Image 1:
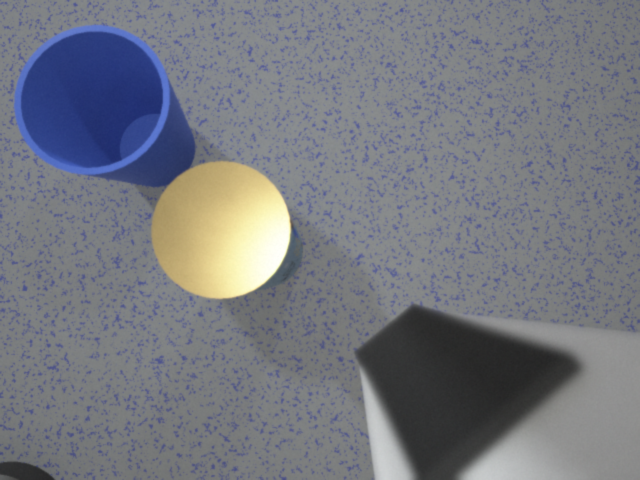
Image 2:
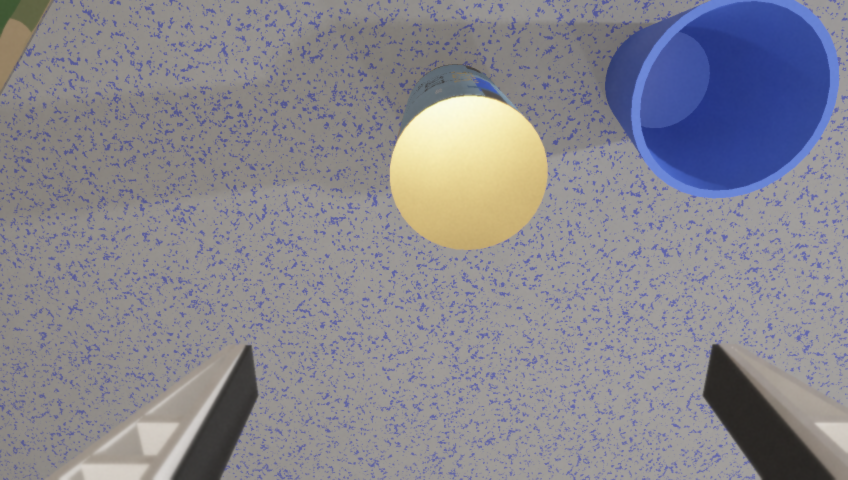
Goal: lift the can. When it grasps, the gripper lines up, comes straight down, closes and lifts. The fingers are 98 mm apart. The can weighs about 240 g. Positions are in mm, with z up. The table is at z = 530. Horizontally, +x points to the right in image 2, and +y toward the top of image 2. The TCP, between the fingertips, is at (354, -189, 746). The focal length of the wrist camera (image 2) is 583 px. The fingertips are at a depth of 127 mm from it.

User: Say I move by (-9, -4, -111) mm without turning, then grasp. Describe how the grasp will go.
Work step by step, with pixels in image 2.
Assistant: Open fingertips: (312, 220) and (558, 219)
Their height above the table: 105 mm
Way in: clear.
The fingers overlap it by 29 mm from their tips.
They only catch its edge, so the first finger pushes it aside.
Answer: A finger catches its edge, and pushes it aside.

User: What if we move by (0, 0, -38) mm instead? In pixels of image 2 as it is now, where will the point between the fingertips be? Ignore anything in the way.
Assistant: (469, 293)

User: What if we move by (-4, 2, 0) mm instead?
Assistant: (461, 360)

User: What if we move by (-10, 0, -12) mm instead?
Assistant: (433, 340)

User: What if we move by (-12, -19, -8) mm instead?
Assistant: (424, 418)

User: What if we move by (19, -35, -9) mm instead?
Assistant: (547, 467)

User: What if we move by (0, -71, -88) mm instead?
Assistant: (456, 396)

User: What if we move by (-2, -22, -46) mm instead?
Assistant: (458, 346)

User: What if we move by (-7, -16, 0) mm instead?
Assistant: (447, 430)
